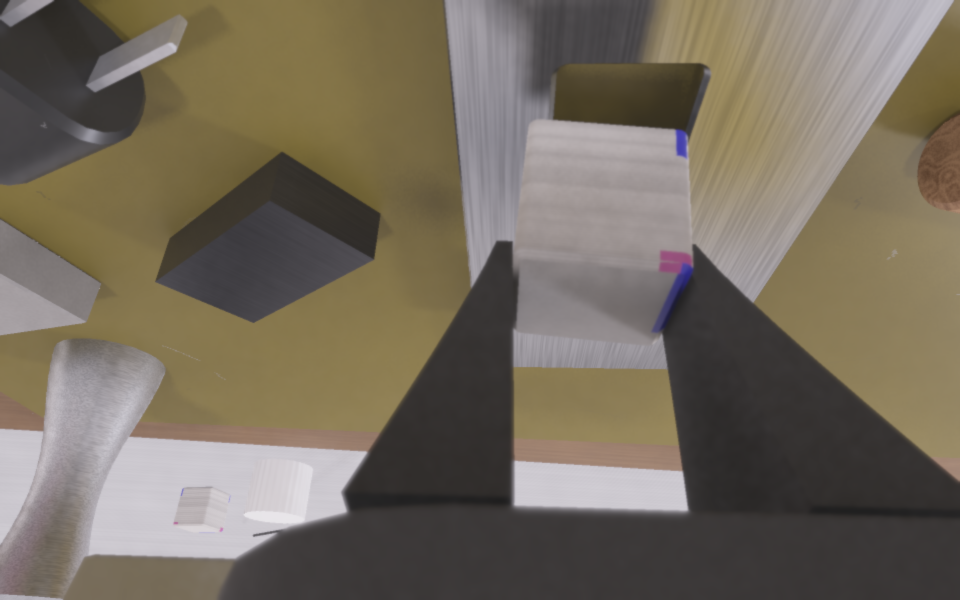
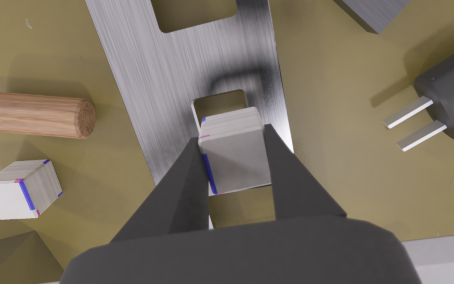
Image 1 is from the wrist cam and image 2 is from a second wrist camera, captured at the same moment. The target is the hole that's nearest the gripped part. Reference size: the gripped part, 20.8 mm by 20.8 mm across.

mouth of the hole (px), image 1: [621, 122]
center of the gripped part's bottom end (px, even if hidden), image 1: [598, 172]
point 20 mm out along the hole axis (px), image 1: [631, 224]
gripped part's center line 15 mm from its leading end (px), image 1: [594, 258]
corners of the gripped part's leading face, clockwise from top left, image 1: [536, 119], [680, 130], [650, 218], [529, 207]
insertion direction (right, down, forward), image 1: [0.03, -0.87, 0.50]
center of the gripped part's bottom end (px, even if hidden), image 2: [234, 136]
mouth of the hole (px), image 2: [223, 120]
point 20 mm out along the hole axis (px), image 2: [218, 139]
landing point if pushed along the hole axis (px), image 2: [236, 124]
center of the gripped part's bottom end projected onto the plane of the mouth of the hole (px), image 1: [593, 108]
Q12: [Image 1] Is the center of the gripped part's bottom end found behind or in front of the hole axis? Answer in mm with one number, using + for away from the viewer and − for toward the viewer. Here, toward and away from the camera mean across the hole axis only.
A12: -3.9
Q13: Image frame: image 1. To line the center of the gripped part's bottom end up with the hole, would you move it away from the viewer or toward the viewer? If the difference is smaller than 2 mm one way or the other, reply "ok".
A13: away
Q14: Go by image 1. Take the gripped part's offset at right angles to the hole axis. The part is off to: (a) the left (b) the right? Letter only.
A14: a
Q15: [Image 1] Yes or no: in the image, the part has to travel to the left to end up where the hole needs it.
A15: No
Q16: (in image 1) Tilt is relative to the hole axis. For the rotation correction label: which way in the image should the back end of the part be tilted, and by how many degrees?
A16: Right, 5°
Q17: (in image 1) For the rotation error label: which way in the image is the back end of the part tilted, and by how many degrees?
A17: Left, 5°
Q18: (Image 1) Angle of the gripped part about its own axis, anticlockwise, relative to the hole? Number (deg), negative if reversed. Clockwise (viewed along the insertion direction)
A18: -1
